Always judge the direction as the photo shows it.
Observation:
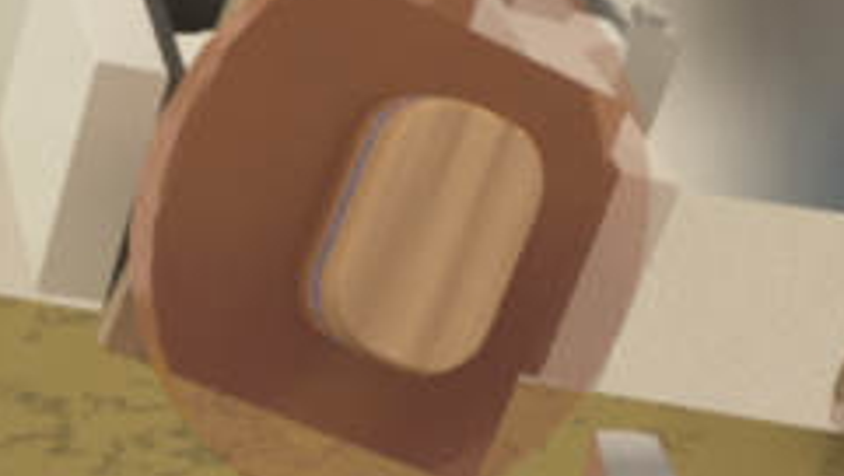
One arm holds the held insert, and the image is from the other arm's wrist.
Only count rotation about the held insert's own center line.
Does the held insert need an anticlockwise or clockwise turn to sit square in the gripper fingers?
anticlockwise
